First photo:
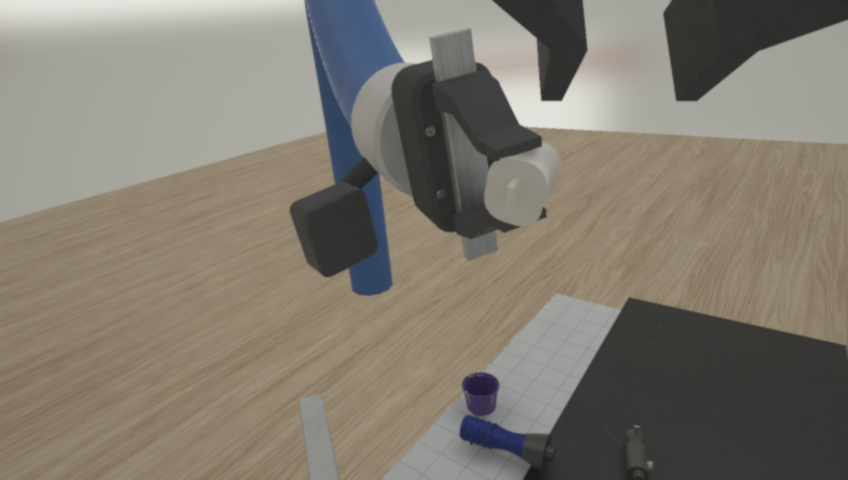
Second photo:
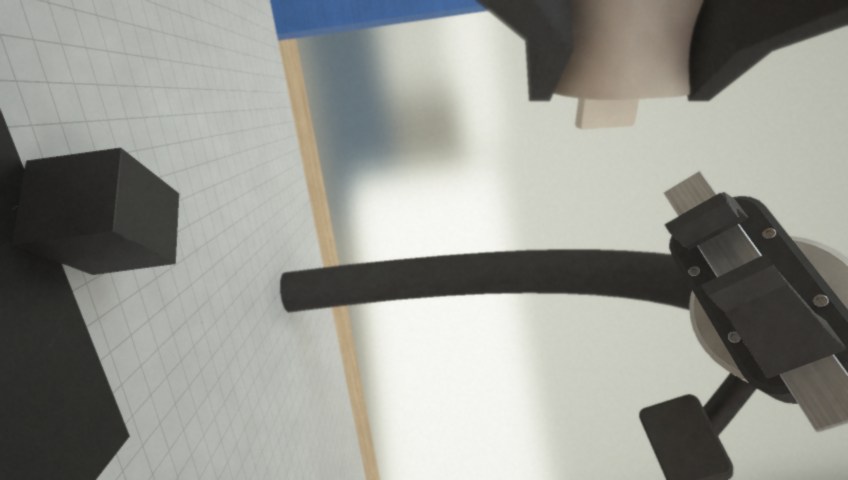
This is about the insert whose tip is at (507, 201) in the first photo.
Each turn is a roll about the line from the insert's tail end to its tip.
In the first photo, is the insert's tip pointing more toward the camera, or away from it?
Toward
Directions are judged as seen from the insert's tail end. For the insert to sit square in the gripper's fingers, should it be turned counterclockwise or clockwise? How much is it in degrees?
Clockwise, 16°
